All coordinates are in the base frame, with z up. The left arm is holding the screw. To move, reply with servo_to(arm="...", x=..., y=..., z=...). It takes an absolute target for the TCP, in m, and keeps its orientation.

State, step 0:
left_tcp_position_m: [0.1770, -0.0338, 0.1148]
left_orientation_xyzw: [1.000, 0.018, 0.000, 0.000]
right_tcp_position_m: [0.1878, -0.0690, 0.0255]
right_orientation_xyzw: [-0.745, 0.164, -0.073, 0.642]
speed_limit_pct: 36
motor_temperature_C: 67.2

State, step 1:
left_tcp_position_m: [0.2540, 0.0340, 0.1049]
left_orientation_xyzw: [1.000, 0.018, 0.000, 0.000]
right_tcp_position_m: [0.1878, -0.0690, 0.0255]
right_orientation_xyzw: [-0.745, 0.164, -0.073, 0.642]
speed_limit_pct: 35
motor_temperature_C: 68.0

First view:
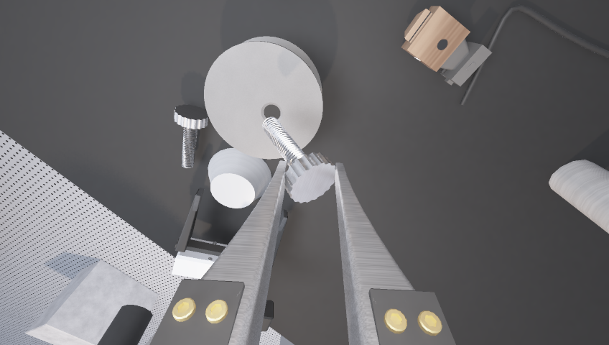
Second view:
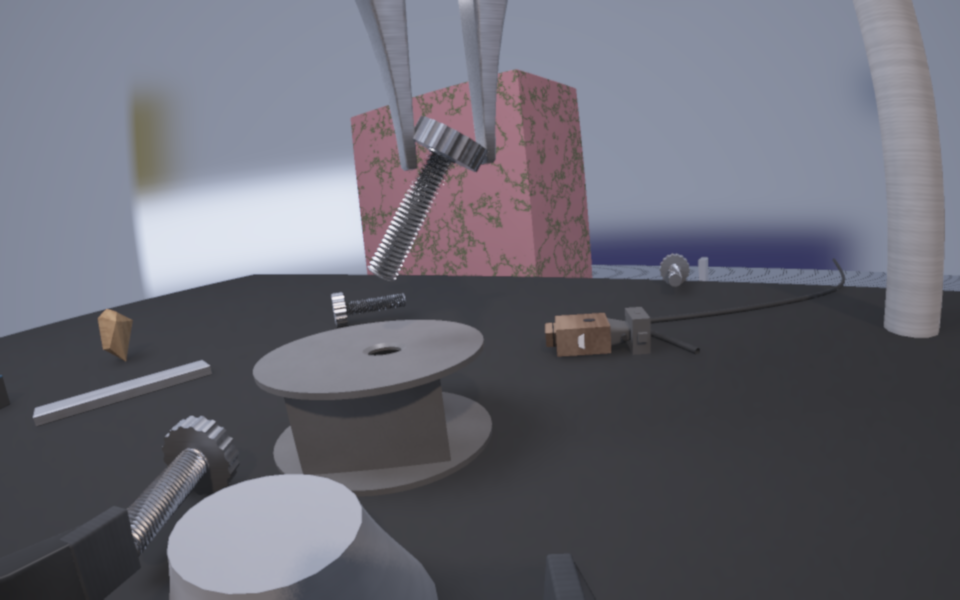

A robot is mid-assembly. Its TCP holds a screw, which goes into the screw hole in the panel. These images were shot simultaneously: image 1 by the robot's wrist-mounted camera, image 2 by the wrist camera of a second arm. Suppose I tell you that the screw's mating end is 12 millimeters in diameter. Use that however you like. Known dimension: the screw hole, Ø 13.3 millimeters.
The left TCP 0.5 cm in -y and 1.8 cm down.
servo_to(arm="left", x=0.2540, y=0.0290, z=0.0869)
